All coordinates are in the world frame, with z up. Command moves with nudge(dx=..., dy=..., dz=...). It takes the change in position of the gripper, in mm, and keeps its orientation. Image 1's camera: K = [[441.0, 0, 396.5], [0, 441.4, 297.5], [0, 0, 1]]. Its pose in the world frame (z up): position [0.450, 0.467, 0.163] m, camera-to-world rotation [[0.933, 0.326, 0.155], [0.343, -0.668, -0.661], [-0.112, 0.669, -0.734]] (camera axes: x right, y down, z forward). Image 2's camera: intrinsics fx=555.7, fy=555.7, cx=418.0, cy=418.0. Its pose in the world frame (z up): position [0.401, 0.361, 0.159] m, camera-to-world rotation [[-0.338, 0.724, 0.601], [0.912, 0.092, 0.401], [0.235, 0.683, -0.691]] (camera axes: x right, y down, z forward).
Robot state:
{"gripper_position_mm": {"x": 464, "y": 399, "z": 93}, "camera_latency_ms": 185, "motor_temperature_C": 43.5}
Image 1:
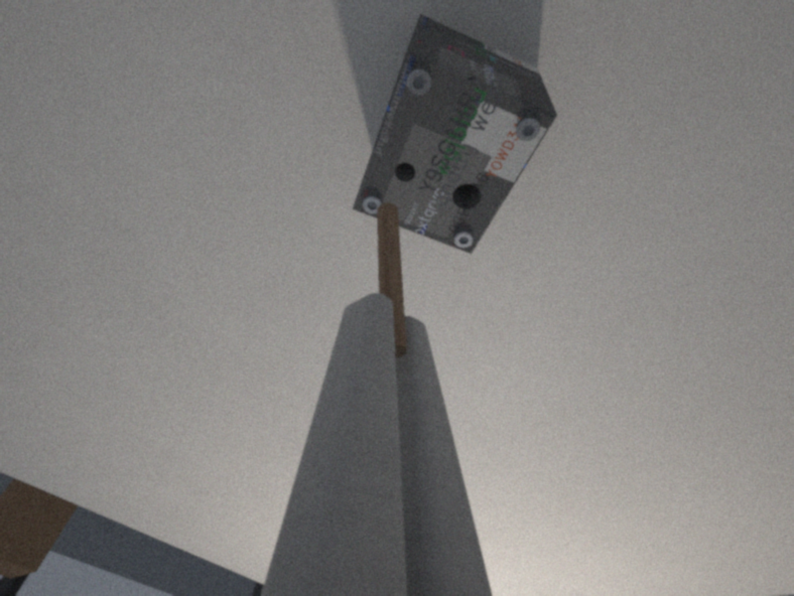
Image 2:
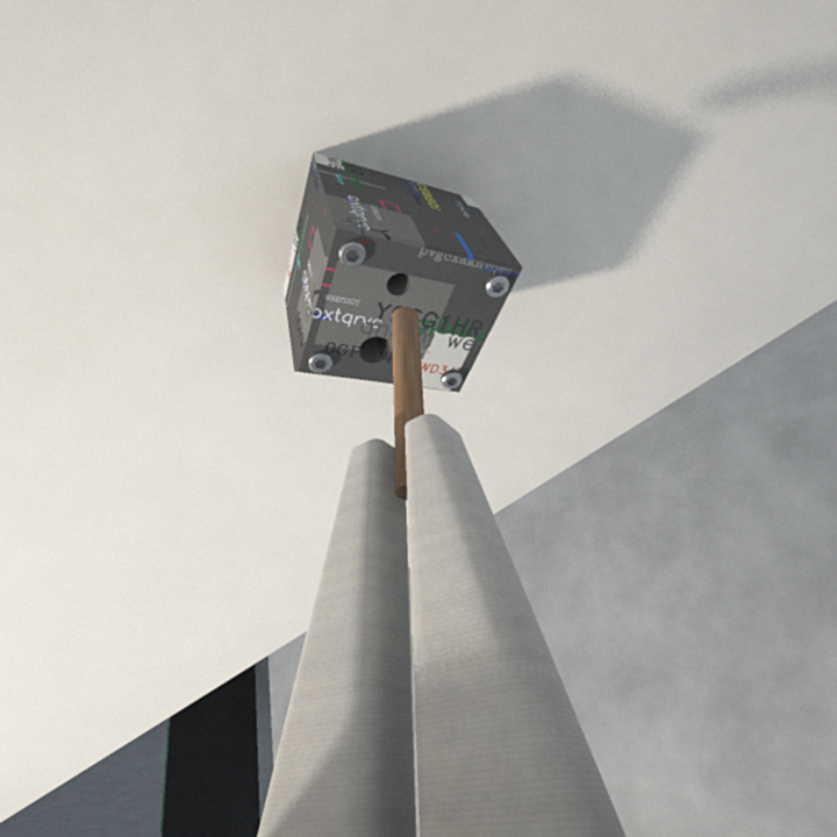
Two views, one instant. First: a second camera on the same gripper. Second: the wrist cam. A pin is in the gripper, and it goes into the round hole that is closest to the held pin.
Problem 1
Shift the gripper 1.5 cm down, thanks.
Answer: nudge(dx=0, dy=0, dz=-15)
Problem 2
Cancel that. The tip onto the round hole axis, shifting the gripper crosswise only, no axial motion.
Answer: nudge(dx=2, dy=3, dz=0)
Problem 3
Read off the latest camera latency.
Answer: 185 ms
